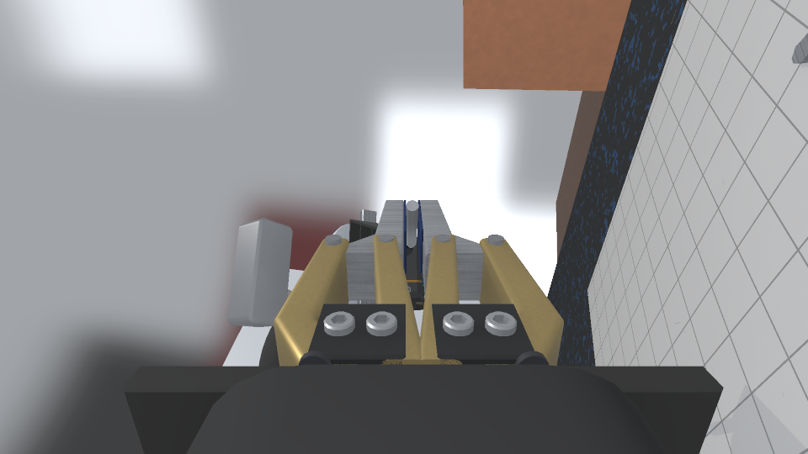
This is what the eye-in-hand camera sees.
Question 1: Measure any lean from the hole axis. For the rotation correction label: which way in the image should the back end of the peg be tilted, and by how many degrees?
Left, 6°
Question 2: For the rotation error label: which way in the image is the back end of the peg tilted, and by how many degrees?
Right, 6°
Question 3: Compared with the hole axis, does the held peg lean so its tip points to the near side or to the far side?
near side
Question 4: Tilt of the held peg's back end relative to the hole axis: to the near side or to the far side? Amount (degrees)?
far side, 7°
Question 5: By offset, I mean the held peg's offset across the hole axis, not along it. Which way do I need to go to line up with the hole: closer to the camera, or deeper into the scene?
Deeper into the scene.
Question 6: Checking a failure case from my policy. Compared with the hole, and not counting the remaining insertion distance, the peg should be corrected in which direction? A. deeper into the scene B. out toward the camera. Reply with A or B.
A
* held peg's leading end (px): [411, 245]
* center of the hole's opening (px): [406, 249]
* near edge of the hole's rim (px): [407, 255]
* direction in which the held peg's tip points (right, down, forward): [0.00, 0.45, 0.89]
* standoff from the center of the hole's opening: 15.8 mm
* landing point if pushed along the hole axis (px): [412, 254]
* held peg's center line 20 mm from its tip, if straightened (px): [408, 230]
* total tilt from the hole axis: 9°
